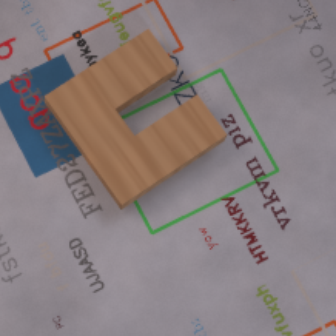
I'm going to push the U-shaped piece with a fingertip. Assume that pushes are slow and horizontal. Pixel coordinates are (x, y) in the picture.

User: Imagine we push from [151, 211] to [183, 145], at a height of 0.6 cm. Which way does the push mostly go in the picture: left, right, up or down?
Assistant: up

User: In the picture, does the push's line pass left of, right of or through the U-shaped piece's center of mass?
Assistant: Right of it

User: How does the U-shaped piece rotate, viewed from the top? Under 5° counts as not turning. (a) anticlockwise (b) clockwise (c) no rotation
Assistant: a
